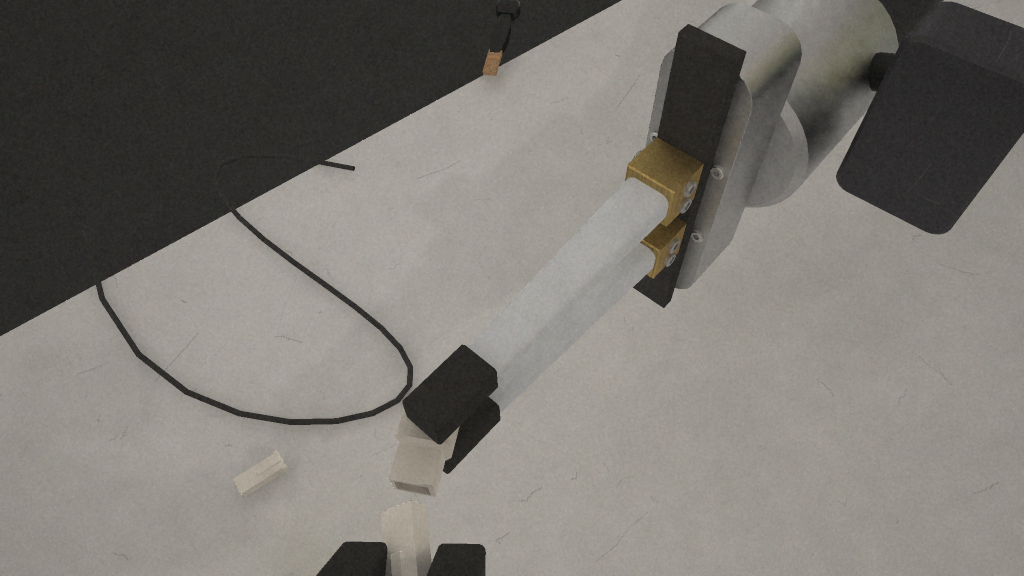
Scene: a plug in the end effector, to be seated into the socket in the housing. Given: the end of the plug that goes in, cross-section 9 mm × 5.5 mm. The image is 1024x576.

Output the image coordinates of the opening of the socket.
(412, 488)
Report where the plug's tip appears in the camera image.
(403, 507)
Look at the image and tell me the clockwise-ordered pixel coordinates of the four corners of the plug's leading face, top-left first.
(380, 511), (410, 499), (425, 503), (396, 515)
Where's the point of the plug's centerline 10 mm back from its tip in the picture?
(406, 551)
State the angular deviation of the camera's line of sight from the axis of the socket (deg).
74
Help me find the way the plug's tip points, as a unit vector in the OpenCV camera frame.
[-0.17, -0.81, 0.56]
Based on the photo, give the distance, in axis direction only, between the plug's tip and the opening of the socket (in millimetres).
12.3
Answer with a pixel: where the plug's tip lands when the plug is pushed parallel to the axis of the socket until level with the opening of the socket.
(417, 457)
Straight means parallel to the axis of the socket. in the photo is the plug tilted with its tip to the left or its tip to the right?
left
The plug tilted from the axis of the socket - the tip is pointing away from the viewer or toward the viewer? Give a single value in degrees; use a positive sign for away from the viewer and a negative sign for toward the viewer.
5
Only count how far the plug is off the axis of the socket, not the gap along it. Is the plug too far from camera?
No
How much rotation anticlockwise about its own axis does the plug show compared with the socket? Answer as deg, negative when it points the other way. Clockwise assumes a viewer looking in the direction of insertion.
32
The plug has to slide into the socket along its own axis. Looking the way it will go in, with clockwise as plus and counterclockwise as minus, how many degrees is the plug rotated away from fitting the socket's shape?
-32°
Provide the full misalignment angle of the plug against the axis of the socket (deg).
21
